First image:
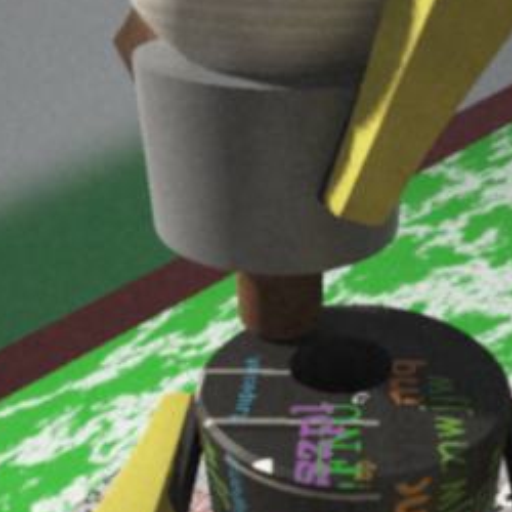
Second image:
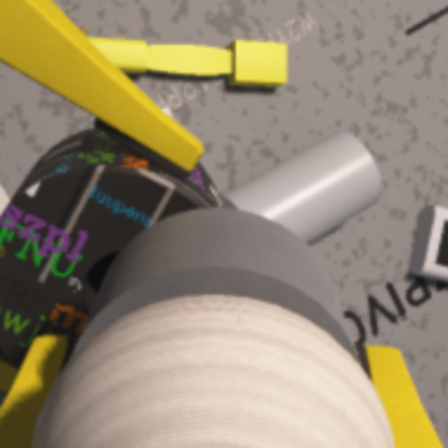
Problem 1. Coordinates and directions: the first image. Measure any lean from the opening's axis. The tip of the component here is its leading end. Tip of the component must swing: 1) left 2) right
2
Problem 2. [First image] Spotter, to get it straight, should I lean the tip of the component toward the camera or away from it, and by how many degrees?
Toward the camera, 5°
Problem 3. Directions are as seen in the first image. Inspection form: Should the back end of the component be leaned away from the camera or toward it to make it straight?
The back end should be leaned 5° away from the camera.
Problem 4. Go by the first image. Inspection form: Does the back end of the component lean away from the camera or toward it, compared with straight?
The back end leans 5° toward the camera.
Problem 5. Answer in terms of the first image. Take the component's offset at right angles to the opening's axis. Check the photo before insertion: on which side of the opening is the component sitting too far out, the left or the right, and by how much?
The left, 10.6 mm
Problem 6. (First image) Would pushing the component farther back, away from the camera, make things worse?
Yes
